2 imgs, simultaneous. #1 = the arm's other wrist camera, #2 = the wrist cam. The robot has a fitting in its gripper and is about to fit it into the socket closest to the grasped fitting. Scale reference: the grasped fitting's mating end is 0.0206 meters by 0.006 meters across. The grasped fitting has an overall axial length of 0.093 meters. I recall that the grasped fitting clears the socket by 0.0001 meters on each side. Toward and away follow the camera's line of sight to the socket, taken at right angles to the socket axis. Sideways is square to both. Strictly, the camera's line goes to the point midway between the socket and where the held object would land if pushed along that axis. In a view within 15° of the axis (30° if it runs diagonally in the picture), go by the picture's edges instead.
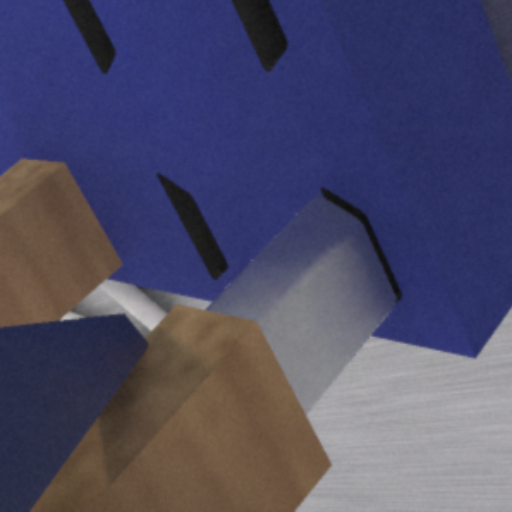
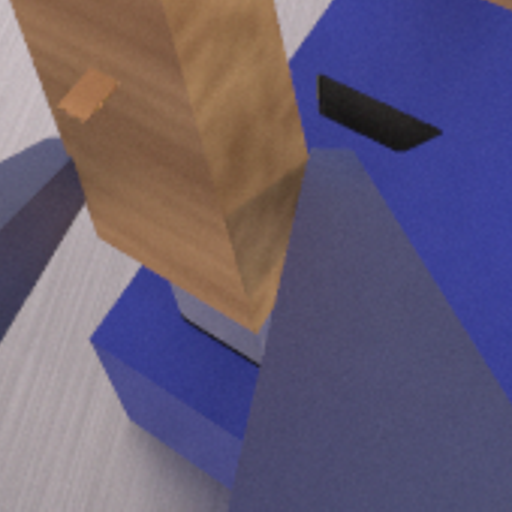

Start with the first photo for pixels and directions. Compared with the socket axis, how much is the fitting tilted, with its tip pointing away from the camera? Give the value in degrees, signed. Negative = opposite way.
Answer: 0
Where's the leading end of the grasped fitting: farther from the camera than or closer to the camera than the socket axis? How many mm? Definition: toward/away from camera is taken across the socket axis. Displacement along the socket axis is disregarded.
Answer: closer, 0.1 mm
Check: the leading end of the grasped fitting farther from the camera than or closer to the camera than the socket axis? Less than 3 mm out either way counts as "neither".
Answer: neither
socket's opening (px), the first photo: (366, 253)
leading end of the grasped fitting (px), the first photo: (362, 258)
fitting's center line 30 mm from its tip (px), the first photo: (213, 430)
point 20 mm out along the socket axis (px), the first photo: (272, 361)
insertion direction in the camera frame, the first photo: [0.59, -0.54, 0.60]
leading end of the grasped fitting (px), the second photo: (236, 321)
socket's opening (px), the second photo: (238, 324)
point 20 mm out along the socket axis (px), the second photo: (215, 246)
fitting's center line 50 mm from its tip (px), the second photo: (168, 90)
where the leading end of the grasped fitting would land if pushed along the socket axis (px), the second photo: (237, 325)
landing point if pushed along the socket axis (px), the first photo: (367, 253)
